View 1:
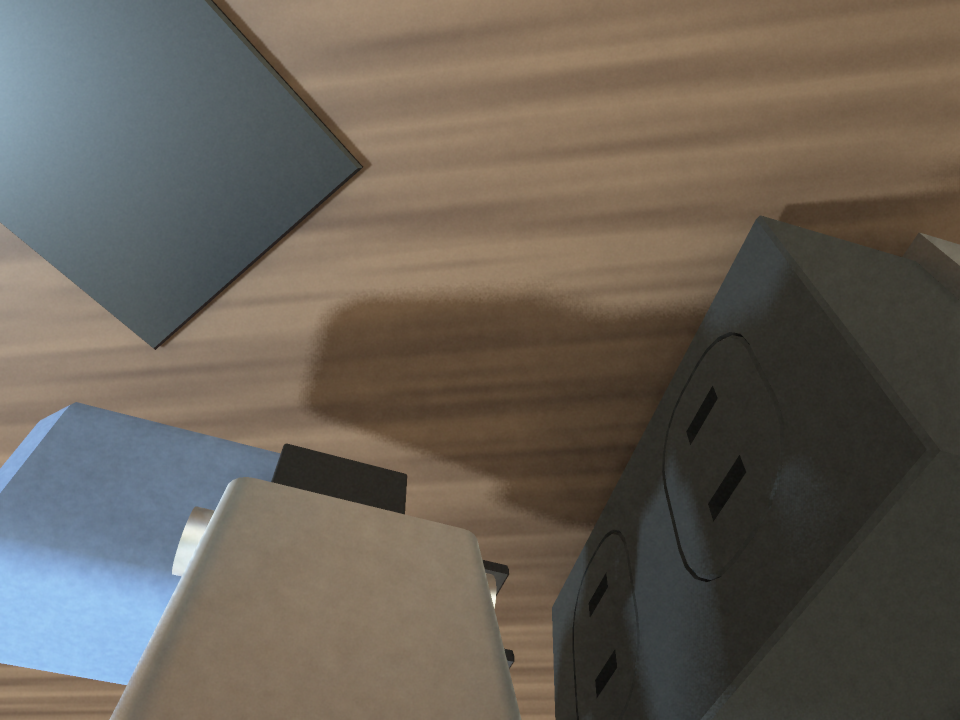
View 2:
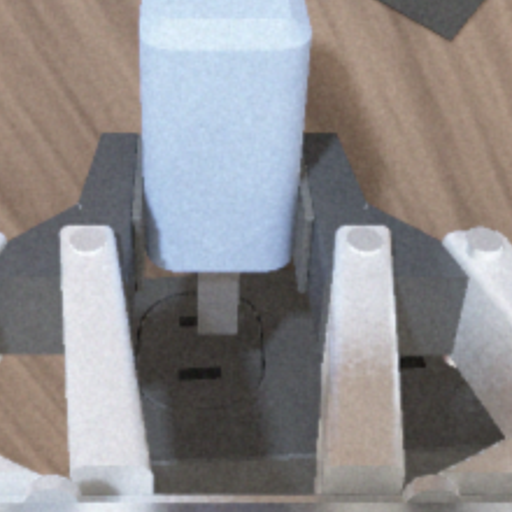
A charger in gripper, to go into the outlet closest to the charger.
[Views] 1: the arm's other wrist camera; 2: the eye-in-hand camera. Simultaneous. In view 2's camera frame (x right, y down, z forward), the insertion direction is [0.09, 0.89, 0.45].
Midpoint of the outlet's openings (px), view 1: (601, 632)
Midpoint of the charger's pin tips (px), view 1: (503, 625)
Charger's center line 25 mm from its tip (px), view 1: (313, 584)
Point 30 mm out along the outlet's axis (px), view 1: (395, 585)
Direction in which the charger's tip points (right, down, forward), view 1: [0.94, 0.28, 0.20]
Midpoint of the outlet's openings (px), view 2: (199, 346)
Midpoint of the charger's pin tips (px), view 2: (215, 301)
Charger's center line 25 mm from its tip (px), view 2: (218, 187)
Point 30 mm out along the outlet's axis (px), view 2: (185, 213)
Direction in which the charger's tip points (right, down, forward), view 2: [0.00, 0.85, 0.52]
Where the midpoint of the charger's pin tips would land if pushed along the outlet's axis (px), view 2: (222, 368)
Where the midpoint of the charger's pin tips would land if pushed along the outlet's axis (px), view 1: (616, 650)

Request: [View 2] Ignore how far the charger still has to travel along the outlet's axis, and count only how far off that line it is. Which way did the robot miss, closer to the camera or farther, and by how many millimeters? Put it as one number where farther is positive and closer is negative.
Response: -5.7 mm

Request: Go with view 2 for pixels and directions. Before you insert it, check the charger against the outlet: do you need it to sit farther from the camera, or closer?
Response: Farther

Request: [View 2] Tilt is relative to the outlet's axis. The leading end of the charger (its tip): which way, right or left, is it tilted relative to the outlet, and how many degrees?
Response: Left, 5°

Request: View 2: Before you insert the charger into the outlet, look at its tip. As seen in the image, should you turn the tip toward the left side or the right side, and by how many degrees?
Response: The right side, 5 degrees

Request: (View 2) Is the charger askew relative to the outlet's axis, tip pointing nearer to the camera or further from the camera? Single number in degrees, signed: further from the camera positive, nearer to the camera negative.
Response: 5
